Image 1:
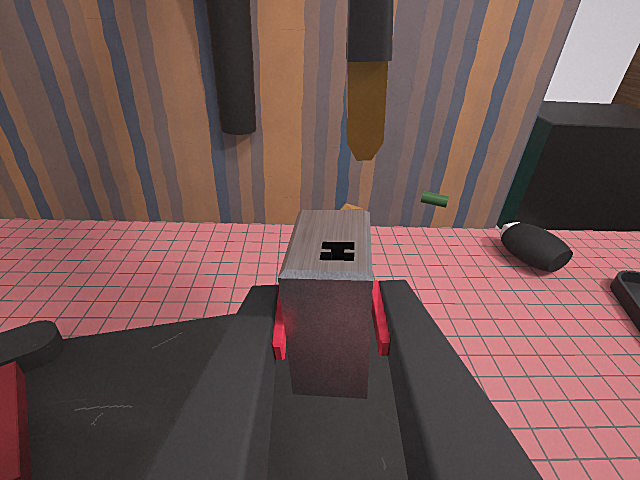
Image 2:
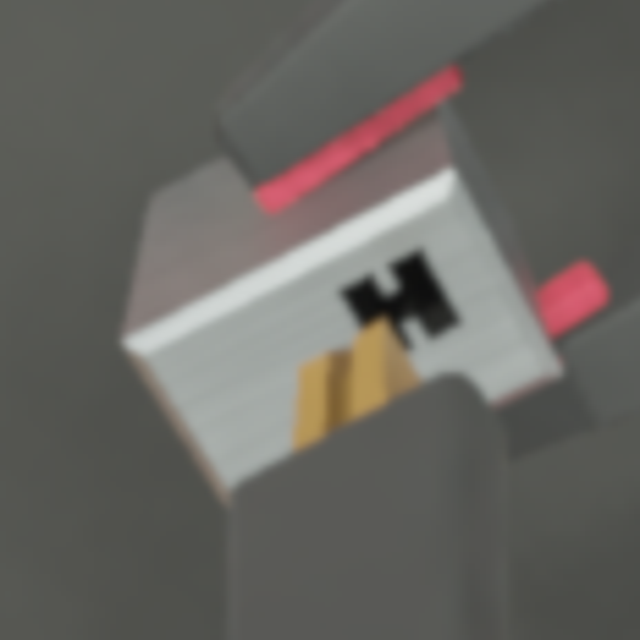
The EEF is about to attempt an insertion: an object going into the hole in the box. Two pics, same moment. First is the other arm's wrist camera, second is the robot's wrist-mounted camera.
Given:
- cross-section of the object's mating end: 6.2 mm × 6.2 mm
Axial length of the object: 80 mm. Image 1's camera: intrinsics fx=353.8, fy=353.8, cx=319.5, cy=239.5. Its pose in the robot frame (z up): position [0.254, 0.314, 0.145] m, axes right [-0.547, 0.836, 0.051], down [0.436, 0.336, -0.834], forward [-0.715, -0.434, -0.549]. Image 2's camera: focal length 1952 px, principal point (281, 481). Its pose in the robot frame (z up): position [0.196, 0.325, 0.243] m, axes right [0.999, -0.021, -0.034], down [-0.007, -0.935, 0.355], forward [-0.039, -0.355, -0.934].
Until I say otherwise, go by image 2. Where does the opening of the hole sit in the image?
(400, 307)
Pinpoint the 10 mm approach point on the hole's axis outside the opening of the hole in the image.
(408, 357)
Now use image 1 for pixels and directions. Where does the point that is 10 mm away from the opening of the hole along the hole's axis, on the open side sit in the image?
(336, 208)
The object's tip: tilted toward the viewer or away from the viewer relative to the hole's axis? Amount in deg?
Toward, 3°
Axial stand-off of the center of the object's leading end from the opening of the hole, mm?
19.7 mm
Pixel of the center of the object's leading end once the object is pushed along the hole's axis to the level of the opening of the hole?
(361, 248)
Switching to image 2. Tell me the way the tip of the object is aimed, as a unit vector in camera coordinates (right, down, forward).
[0.04, -0.45, 0.89]
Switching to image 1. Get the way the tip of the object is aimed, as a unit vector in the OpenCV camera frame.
[0.03, 0.87, 0.49]
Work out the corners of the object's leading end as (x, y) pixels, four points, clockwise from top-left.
(356, 156), (370, 156), (371, 160), (356, 160)
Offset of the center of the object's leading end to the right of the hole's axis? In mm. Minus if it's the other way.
5.0
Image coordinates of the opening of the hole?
(337, 250)
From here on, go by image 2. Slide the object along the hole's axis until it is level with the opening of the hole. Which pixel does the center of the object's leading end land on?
(356, 259)
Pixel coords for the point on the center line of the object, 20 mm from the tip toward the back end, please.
(365, 501)
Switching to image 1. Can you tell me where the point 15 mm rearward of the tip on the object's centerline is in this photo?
(366, 67)
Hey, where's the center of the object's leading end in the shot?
(363, 158)
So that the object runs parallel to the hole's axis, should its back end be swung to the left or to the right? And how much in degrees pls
0°
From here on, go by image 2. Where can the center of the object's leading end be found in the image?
(366, 359)
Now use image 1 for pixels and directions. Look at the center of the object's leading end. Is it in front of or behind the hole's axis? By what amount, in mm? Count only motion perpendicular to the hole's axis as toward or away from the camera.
Behind, 1.0 mm
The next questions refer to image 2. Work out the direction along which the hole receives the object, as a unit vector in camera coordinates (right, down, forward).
[0.00, -0.44, 0.90]
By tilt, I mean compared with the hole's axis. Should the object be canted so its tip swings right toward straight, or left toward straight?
Left
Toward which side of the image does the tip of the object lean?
Right
